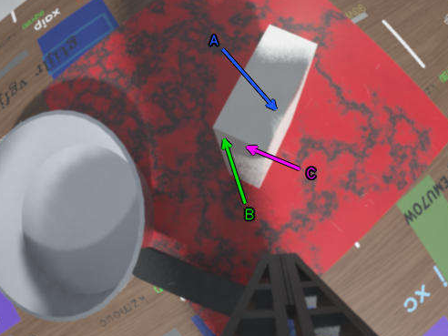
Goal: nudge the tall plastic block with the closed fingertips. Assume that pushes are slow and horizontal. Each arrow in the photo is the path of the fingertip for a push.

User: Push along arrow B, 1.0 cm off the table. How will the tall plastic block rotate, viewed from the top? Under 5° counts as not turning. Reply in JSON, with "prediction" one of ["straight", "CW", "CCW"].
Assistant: {"prediction": "CW"}
